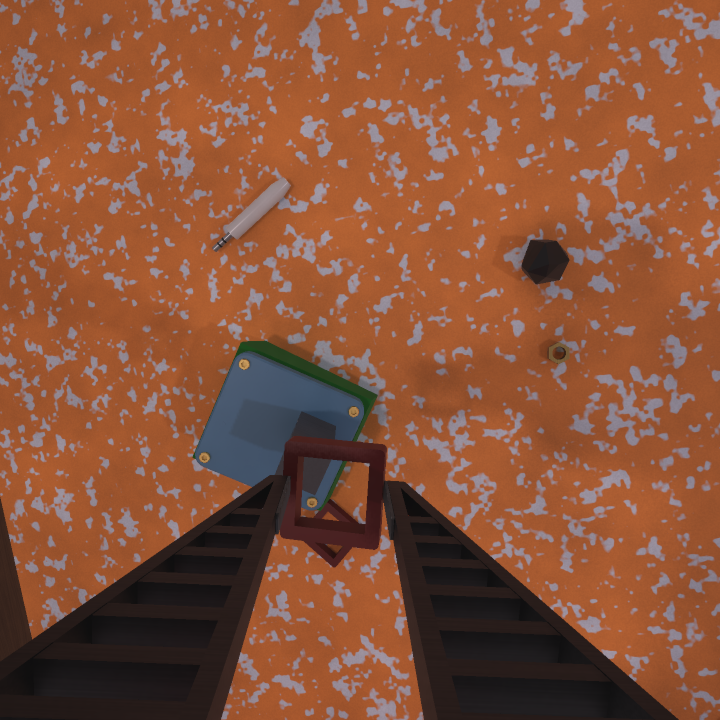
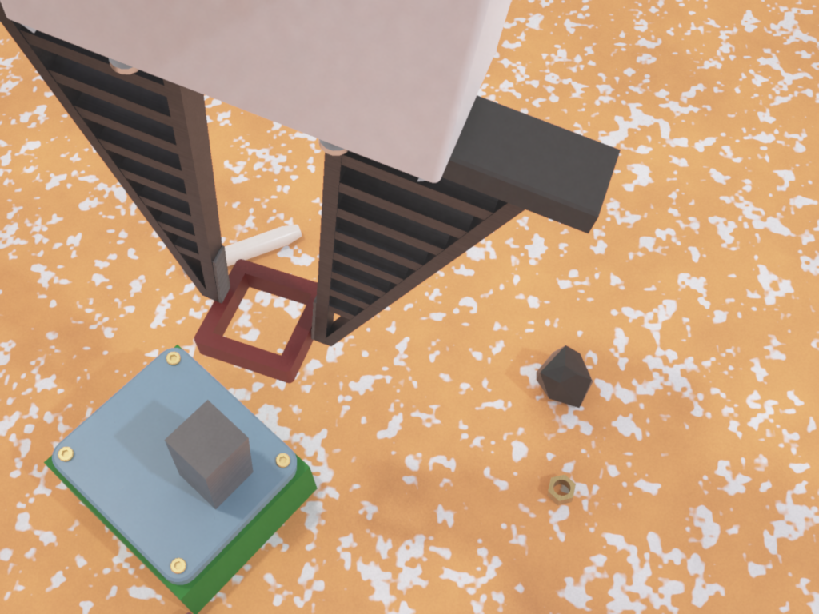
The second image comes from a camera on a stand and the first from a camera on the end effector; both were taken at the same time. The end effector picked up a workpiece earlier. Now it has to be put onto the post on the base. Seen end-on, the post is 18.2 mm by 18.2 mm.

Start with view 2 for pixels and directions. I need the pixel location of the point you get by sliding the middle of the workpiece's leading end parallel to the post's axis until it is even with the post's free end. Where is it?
[270, 404]
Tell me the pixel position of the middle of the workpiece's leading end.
[266, 326]
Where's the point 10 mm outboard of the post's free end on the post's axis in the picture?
[203, 429]
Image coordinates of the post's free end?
[206, 438]
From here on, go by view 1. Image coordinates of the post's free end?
[303, 466]
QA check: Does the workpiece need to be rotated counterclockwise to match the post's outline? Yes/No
No
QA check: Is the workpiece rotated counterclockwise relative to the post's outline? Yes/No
Yes
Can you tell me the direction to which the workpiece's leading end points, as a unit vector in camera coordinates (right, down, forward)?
[0.14, -0.07, 0.99]
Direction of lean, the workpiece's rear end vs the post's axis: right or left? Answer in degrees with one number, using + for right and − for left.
-10
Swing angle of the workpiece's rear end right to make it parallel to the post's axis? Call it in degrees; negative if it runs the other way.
10
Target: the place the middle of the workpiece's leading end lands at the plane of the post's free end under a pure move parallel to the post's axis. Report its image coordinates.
[339, 425]
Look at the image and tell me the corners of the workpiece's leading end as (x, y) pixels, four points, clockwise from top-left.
[291, 435], [387, 444], [380, 539], [286, 528]
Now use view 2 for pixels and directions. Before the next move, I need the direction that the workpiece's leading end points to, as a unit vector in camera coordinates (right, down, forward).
[0.01, 0.52, 0.86]
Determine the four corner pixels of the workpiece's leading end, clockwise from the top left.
[242, 271], [333, 300], [292, 385], [197, 353]
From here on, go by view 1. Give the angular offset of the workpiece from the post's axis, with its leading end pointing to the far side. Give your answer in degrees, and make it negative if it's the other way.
2
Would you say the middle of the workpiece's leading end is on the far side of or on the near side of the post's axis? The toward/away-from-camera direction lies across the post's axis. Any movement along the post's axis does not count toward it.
near side
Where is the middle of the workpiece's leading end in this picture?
[336, 487]
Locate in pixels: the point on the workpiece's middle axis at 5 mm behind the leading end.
[332, 493]
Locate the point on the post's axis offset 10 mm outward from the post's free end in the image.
[301, 475]
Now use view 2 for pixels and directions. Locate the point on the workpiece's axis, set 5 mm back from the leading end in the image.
[263, 316]
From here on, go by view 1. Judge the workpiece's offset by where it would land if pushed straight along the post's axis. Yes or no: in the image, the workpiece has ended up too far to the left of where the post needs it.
No
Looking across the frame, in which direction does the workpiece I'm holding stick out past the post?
To the right.
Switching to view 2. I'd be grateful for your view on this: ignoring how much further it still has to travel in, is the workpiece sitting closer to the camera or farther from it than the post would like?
farther
